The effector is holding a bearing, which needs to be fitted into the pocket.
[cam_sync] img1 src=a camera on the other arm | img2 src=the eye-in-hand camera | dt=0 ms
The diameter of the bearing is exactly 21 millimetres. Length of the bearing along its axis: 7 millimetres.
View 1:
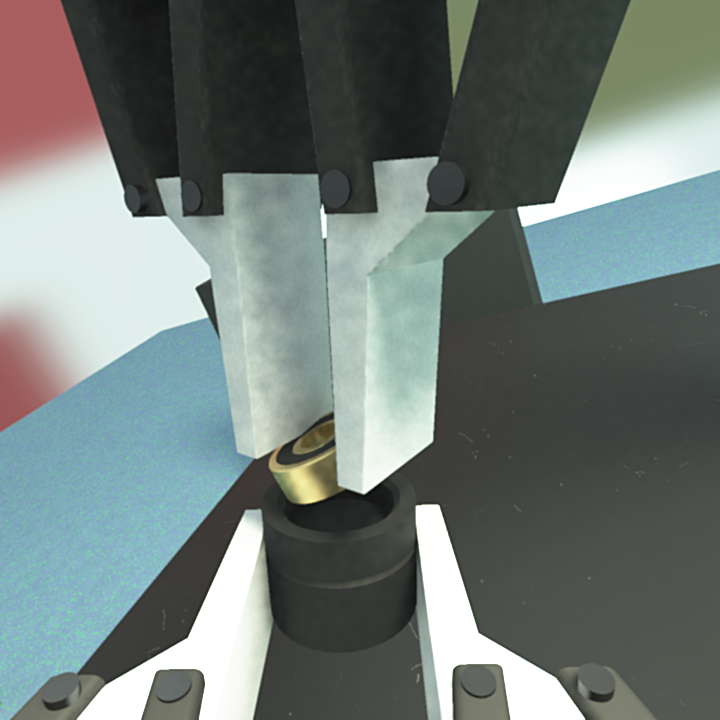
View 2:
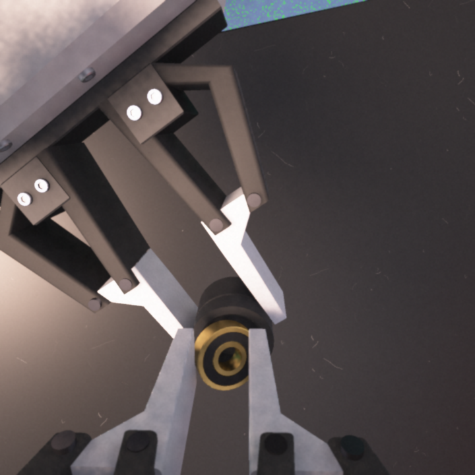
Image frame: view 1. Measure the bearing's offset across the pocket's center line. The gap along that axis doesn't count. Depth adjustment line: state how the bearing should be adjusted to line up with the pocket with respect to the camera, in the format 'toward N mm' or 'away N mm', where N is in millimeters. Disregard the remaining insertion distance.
away 4.0 mm

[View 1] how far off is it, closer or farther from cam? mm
closer, 4.0 mm

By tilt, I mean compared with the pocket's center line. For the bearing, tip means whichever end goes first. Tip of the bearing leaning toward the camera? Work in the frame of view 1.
Yes

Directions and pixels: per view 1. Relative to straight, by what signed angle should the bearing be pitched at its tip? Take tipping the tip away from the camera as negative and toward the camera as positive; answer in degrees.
-3.1°

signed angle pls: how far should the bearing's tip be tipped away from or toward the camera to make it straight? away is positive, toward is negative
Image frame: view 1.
+3.1°

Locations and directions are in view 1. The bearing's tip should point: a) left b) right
a
